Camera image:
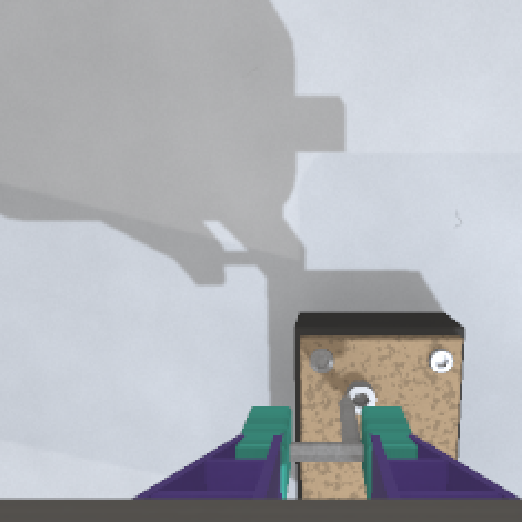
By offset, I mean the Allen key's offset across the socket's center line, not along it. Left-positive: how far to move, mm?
-4 mm
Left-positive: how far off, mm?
4 mm
